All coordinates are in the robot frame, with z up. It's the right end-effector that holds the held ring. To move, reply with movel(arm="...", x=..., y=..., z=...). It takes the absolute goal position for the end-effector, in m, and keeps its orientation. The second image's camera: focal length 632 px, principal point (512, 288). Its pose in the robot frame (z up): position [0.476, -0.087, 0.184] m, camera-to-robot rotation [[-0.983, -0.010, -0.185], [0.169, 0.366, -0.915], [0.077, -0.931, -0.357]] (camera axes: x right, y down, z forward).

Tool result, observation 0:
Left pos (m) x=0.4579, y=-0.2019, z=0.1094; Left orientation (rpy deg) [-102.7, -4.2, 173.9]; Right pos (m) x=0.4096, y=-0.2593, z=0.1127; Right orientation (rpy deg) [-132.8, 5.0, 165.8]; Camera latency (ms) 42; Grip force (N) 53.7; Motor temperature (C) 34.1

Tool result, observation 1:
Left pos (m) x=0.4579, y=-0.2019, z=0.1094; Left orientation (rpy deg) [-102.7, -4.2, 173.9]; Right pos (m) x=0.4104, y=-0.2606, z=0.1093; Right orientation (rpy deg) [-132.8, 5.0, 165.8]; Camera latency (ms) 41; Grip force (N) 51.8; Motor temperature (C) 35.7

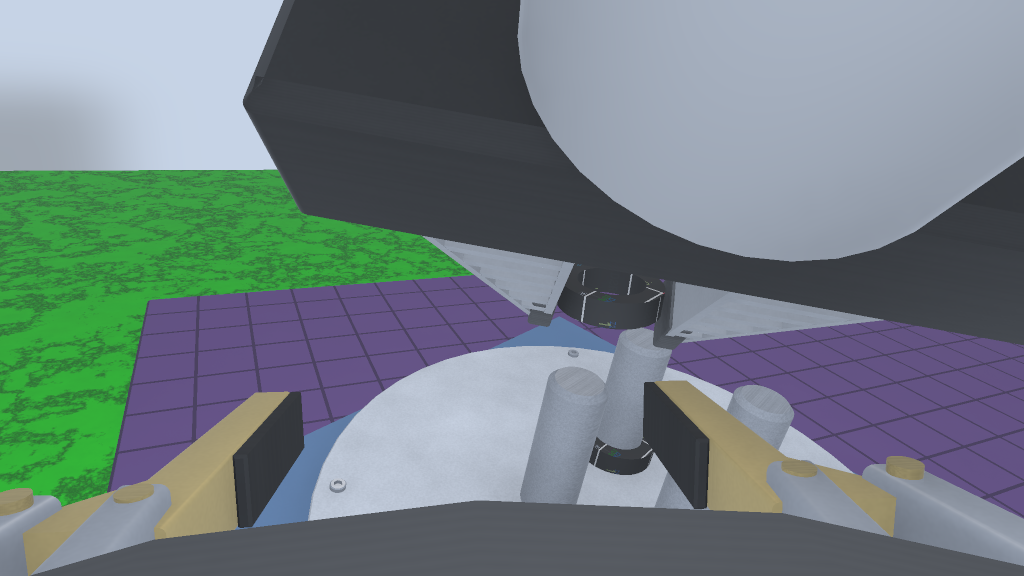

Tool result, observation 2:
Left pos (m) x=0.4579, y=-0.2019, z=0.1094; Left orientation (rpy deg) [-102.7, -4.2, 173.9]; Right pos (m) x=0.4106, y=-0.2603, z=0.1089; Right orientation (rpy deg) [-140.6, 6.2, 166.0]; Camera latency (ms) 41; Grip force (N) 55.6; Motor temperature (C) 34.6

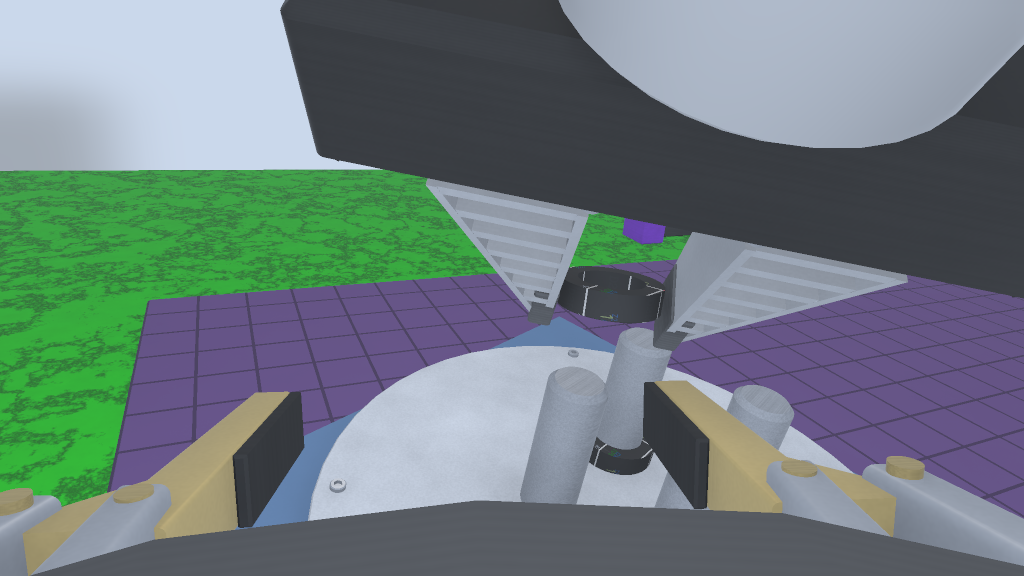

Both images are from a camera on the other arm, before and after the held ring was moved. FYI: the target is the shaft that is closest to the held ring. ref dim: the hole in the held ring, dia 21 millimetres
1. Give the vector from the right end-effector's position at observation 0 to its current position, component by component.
x=0.0010, y=-0.0010, z=-0.0038
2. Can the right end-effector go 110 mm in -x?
movel(arm="right", x=0.3006, y=-0.2603, z=0.1089)
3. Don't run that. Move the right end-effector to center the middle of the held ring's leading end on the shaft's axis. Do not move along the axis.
movel(arm="right", x=0.4132, y=-0.2599, z=0.1091)
